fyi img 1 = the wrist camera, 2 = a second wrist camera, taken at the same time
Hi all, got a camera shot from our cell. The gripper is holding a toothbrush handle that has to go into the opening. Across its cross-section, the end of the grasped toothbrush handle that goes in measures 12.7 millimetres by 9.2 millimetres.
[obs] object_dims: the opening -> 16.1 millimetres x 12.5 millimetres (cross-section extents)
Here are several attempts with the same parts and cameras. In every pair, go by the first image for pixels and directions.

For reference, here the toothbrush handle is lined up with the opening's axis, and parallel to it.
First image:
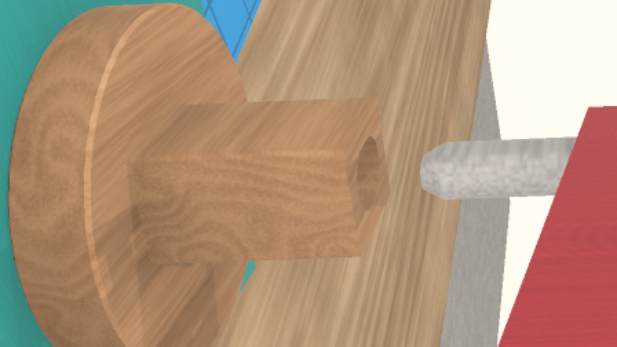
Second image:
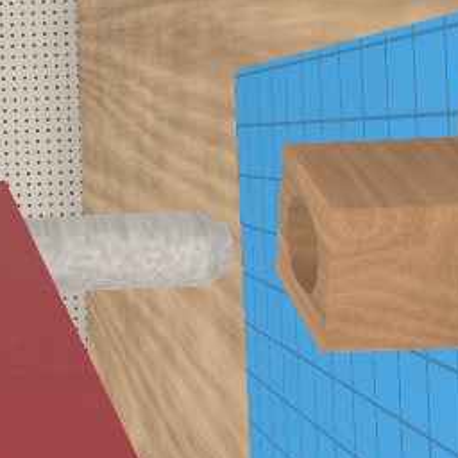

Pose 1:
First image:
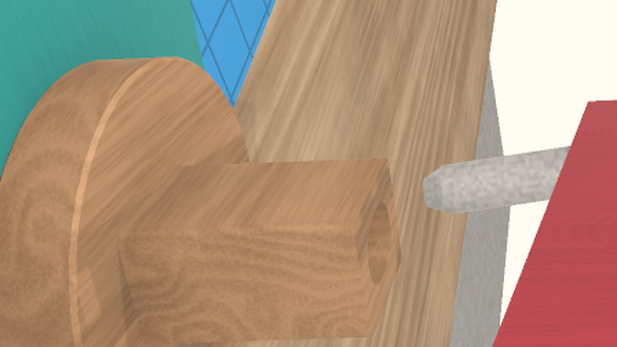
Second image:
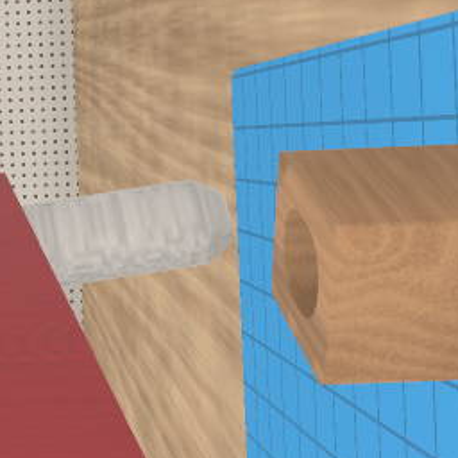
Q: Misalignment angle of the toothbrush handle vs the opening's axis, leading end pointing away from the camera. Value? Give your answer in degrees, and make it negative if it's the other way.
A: 4

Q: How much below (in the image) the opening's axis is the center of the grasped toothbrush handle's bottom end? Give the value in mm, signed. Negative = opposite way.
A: -9

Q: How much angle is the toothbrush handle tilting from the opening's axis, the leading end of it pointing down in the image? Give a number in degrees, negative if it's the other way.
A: 6
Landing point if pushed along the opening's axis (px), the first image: (398, 193)

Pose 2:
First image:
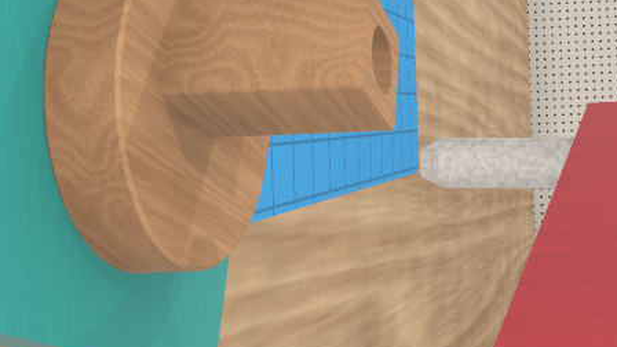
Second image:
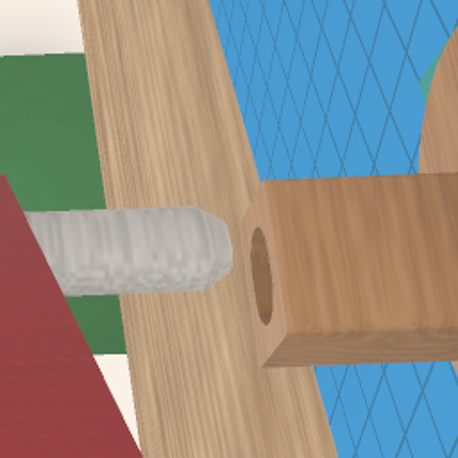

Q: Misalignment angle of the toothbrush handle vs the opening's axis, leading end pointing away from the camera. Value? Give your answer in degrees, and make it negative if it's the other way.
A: 2

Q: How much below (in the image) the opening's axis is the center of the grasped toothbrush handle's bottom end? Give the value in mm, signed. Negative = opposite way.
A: 20

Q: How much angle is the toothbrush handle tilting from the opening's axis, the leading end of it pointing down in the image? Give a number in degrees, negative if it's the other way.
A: -2
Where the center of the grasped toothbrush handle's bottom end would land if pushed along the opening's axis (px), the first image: (371, 165)
